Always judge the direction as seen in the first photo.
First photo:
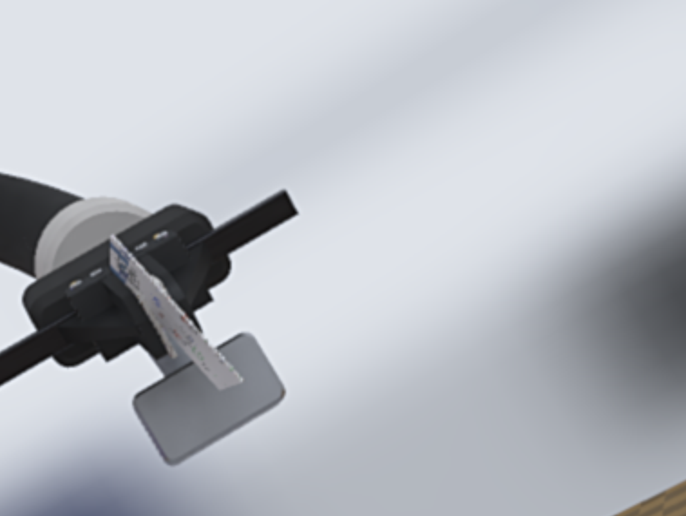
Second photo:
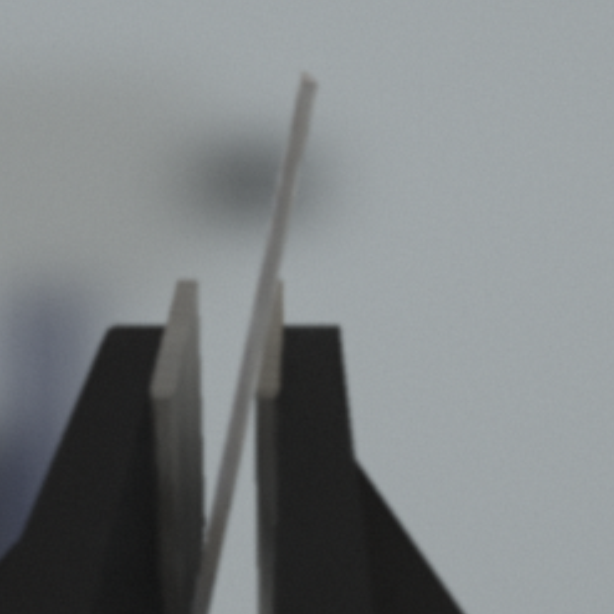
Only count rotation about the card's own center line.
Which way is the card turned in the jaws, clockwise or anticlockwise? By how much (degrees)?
anticlockwise, 12 degrees
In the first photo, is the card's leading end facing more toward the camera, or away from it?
toward
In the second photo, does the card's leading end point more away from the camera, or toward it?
away
